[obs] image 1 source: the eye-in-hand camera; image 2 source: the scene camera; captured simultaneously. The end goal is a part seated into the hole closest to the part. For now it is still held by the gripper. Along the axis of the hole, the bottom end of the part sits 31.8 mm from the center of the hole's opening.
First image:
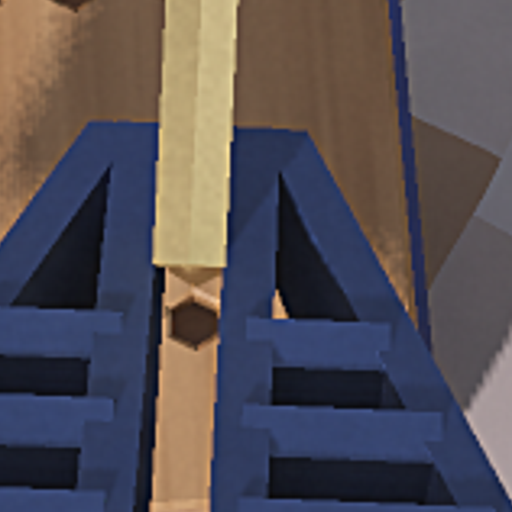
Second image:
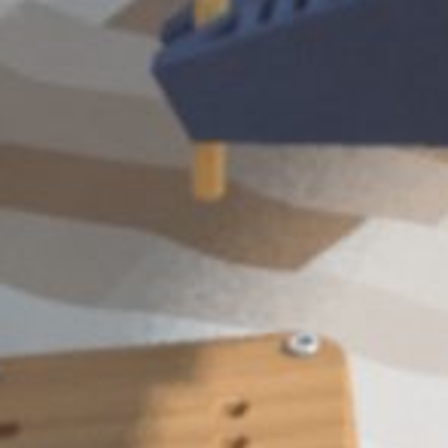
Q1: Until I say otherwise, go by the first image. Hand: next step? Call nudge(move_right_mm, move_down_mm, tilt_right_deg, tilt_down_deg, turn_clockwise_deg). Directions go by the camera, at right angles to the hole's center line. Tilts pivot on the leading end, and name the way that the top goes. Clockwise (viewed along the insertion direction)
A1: nudge(-0.8, -0.7, -1, -8, -7)

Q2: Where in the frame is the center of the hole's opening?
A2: [194, 319]

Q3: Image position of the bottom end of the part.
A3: [196, 258]

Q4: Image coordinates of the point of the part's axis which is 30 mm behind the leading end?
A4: [192, 232]

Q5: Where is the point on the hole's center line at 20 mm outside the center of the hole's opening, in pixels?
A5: [188, 278]

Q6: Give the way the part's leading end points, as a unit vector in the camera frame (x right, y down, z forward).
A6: [-0.04, 0.06, 1.00]

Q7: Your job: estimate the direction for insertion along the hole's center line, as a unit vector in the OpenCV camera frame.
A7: [-0.03, 0.19, 0.98]

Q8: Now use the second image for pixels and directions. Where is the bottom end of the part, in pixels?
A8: [207, 193]

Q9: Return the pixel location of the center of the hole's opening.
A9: [230, 408]

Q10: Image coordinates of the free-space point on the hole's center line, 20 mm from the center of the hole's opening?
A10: [212, 276]

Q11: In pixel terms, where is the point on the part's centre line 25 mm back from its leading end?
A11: [211, 17]

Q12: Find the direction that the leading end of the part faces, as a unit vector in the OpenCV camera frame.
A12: [-0.09, 0.85, 0.52]

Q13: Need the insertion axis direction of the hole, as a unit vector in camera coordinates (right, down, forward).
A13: [0.04, 0.84, 0.54]

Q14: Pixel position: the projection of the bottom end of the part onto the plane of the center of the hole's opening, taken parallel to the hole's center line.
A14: [236, 404]

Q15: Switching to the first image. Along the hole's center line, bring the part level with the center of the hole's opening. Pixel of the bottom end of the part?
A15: [204, 327]
